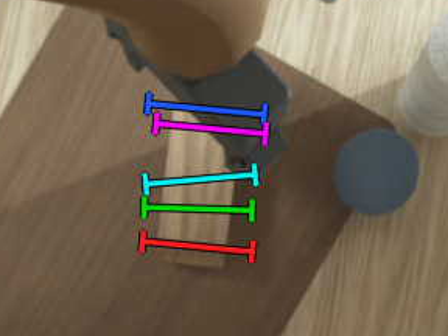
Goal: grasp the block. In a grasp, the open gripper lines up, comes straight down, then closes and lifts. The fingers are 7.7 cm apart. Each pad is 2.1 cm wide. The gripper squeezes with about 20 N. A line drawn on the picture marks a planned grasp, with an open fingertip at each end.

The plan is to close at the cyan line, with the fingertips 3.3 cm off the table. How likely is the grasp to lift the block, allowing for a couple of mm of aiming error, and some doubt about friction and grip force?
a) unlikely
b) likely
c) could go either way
b
